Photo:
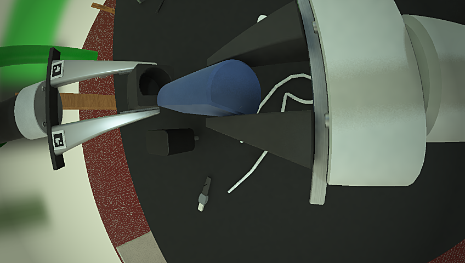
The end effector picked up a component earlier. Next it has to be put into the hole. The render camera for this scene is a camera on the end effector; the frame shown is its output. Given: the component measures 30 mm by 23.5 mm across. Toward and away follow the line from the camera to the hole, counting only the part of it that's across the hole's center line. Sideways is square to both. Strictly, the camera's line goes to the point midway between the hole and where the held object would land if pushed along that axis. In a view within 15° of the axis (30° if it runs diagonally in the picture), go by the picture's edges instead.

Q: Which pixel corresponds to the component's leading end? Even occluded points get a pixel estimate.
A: [173, 99]
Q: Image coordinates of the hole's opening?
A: [156, 84]
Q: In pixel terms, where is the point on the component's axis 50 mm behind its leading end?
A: [199, 96]
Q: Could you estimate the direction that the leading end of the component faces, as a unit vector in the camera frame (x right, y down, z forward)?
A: [-0.59, -0.14, 0.80]
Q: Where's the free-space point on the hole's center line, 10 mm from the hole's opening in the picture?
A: [161, 81]
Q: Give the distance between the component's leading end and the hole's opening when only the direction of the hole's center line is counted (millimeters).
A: 3.3 mm
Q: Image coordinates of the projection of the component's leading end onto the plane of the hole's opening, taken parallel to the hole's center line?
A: [171, 100]
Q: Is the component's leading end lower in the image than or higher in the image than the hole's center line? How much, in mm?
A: lower, 18.6 mm
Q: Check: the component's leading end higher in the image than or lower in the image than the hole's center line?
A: lower
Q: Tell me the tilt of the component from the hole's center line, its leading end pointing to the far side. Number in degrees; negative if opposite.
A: +13
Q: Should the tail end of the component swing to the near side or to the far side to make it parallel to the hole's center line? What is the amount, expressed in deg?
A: far side, 13°
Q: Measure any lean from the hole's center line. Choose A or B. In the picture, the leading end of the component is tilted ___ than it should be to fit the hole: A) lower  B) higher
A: B
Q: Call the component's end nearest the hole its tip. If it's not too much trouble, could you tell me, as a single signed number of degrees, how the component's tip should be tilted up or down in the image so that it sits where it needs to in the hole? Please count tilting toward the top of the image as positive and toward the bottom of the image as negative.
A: -2°
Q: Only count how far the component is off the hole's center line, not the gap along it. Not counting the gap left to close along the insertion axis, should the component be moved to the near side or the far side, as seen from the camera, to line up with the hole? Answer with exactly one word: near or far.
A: near
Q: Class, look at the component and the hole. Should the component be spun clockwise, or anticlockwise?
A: anticlockwise
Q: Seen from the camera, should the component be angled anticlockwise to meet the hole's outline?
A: Yes
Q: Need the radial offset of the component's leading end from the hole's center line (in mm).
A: 19.8 mm
